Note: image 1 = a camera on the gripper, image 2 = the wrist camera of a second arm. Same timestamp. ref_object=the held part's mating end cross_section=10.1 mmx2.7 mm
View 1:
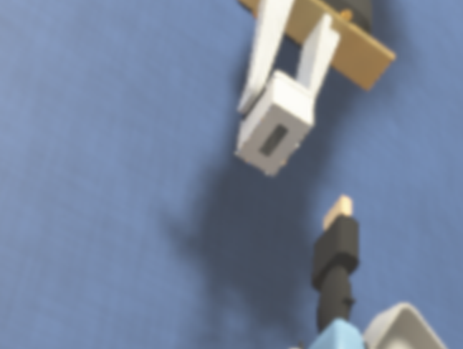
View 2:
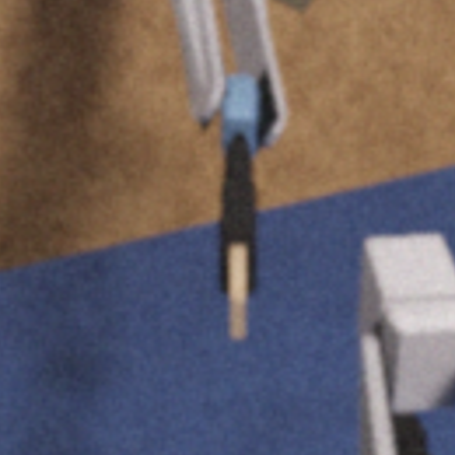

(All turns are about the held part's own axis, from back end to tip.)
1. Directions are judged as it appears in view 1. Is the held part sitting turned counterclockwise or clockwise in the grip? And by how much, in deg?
Clockwise, 28.8°

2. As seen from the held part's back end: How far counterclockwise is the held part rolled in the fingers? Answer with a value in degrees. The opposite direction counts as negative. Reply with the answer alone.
-28.8

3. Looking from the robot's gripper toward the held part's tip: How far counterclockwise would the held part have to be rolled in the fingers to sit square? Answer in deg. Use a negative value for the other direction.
28.8

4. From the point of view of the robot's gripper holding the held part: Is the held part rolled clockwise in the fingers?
Yes
